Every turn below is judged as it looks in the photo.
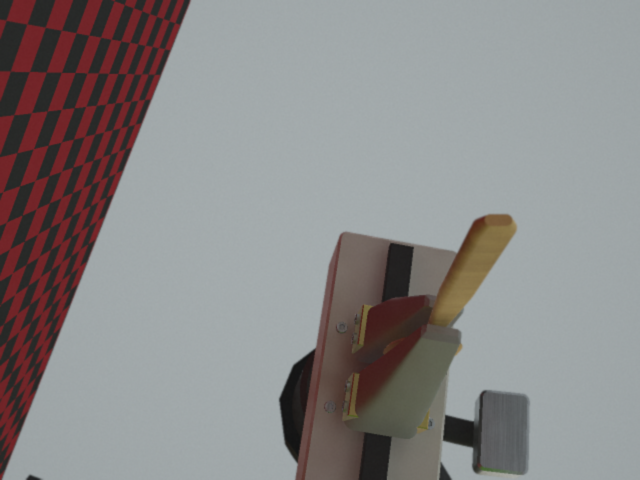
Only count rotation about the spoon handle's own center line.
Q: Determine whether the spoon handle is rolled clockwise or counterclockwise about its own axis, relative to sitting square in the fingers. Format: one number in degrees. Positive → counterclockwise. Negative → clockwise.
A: 9

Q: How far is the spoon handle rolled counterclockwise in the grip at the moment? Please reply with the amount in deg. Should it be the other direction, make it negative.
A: 9
